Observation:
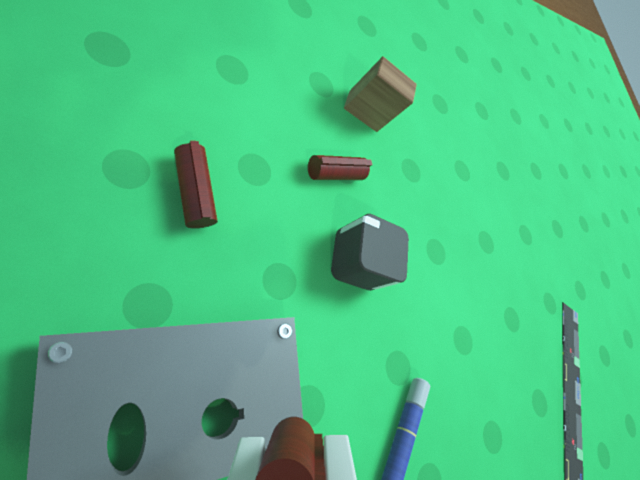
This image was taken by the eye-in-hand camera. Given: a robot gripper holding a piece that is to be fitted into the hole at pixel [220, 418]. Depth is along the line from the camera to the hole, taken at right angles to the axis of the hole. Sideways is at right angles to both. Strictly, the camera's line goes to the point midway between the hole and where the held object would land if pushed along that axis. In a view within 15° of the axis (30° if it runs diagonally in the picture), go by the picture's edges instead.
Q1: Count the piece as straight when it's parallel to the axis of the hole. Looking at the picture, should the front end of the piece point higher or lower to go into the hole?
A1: lower

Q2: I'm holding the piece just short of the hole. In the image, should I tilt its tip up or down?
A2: Down

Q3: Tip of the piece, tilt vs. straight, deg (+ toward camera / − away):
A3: -26°

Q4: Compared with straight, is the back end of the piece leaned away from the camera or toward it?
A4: Toward the camera

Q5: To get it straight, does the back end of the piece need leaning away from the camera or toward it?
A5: Away from the camera

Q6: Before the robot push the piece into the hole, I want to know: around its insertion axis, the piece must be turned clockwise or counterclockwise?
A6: Counterclockwise

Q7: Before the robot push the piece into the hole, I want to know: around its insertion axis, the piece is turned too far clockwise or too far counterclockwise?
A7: Too far clockwise

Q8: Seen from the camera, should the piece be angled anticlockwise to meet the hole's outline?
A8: Yes

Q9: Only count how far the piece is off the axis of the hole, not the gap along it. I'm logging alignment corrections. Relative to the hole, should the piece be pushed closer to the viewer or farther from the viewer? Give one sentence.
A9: It should be pushed closer to the viewer.

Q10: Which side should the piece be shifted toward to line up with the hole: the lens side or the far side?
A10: the lens side

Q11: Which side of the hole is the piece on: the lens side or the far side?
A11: the far side
